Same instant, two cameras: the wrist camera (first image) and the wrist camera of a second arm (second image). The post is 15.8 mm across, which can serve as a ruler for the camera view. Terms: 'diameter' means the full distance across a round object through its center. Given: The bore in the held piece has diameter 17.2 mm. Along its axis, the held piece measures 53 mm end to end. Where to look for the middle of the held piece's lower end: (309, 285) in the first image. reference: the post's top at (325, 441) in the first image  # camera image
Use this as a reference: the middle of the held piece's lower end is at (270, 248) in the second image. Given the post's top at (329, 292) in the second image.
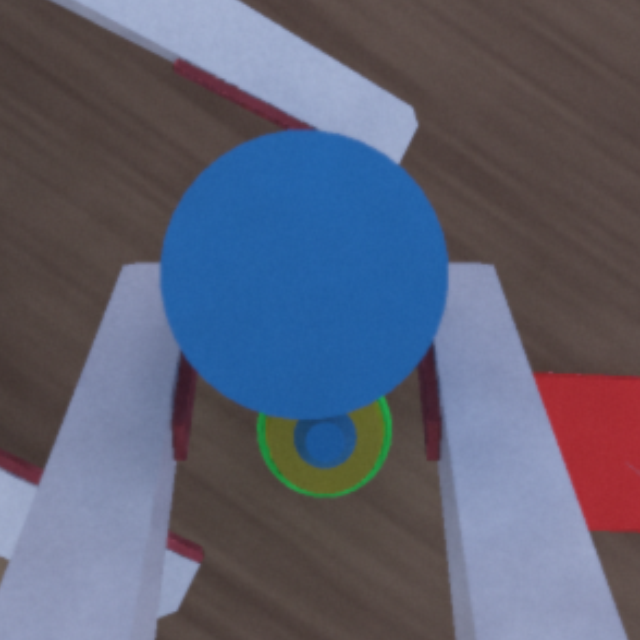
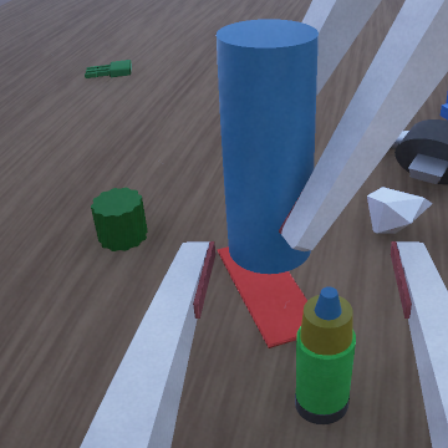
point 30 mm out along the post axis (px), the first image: (326, 469)
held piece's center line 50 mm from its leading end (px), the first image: (304, 274)
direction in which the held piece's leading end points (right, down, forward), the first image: [0.00, 0.06, 1.00]
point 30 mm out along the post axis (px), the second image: (334, 202)
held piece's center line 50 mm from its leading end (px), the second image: (267, 46)
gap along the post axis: 23.0 mm
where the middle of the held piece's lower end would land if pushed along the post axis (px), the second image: (271, 316)
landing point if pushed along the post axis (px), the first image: (310, 288)
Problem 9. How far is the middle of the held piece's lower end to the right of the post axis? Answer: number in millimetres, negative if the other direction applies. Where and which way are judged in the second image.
-15.5
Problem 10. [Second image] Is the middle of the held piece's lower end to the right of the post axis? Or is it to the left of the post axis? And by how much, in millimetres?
left, 15.5 mm
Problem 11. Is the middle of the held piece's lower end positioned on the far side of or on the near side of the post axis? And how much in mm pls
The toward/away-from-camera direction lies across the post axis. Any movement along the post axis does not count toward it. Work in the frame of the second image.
near side, 9.9 mm
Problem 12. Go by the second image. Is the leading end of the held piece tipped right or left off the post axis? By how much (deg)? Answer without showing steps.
0°
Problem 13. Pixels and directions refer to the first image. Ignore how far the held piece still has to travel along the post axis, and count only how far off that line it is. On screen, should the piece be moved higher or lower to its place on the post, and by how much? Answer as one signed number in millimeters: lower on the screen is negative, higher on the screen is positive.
-18.3 mm
